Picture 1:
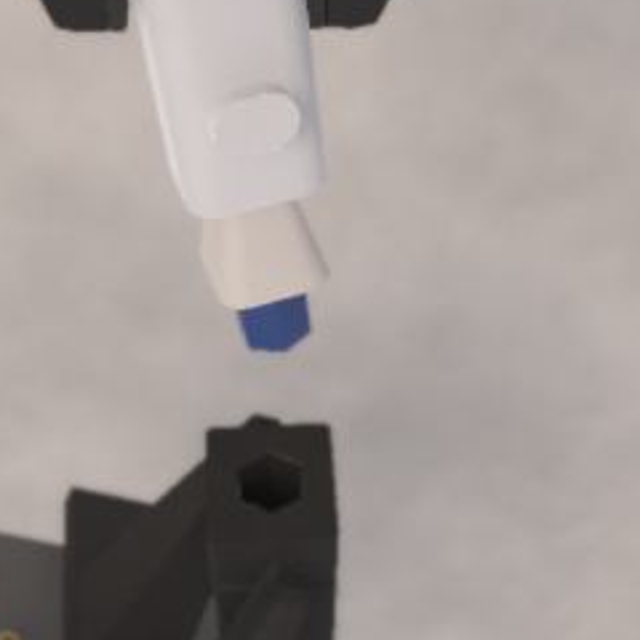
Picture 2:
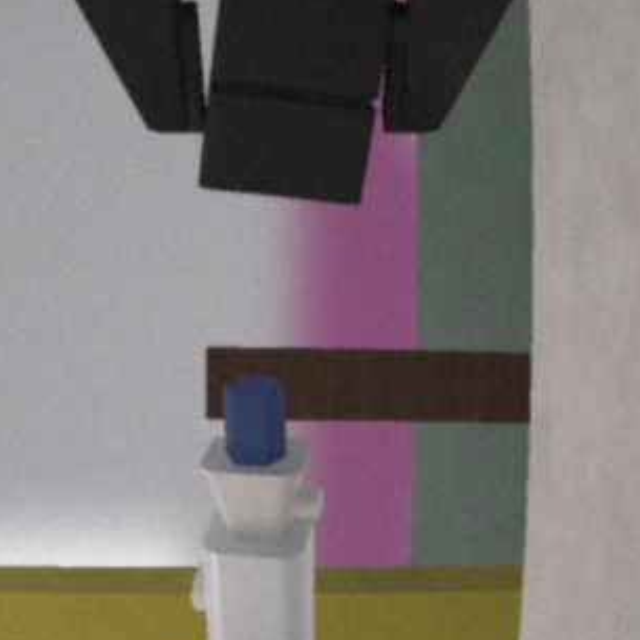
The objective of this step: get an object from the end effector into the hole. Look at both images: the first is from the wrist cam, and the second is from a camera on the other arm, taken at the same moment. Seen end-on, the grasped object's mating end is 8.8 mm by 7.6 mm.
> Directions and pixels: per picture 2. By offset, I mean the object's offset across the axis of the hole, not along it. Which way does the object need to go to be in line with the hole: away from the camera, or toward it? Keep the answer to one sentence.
It needs to go toward the camera.
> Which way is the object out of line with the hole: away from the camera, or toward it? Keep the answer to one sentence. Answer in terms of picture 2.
It is out of line away from the camera.
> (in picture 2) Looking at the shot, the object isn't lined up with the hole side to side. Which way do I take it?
Left
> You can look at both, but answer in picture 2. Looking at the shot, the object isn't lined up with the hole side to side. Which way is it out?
Right
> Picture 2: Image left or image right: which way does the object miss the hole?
Image right
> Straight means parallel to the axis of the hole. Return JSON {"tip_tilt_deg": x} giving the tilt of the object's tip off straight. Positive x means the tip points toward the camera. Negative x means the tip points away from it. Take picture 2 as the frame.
{"tip_tilt_deg": -5}
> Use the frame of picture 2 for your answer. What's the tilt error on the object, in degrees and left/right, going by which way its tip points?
9° left
